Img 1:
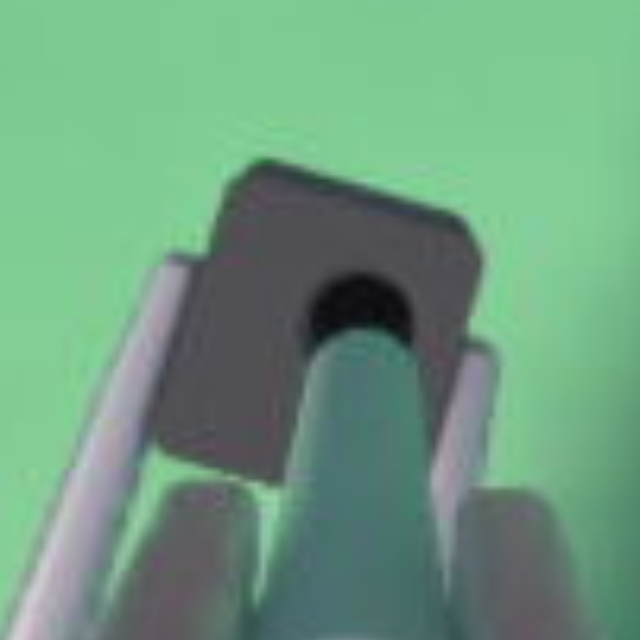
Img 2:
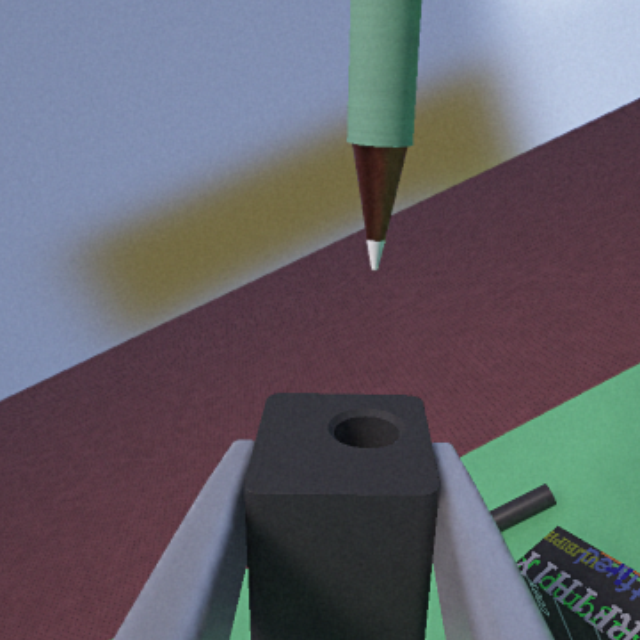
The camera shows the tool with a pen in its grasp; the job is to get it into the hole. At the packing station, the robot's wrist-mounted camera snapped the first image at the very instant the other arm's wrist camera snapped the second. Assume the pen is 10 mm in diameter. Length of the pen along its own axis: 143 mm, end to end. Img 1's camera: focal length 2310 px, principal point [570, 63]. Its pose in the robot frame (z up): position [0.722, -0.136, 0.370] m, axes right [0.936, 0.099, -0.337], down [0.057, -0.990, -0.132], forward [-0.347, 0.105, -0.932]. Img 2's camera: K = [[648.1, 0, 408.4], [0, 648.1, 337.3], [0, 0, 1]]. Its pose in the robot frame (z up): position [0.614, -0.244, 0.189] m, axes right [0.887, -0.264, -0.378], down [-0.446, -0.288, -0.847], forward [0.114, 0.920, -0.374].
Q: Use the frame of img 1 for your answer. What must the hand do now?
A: It's lined up and straight, so push it straight in.
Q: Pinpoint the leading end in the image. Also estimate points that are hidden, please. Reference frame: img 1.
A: [364, 356]
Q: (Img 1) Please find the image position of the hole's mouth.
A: [362, 326]
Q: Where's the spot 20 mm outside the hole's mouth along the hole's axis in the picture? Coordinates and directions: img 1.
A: [361, 349]
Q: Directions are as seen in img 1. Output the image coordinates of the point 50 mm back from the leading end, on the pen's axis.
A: [360, 441]
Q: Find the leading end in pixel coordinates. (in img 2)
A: [374, 268]
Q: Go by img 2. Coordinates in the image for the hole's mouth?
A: [367, 427]
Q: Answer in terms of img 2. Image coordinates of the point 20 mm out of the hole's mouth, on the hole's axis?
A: [371, 323]
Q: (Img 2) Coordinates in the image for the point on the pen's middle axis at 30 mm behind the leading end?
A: [383, 70]
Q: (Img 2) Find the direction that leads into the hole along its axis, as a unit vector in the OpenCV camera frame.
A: [-0.06, 0.92, 0.38]
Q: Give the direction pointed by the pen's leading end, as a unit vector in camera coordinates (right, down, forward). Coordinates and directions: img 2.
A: [-0.06, 0.92, 0.38]
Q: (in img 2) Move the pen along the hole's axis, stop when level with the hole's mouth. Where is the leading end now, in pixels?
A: [367, 425]
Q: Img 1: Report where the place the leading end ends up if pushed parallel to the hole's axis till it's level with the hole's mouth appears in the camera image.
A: [365, 322]
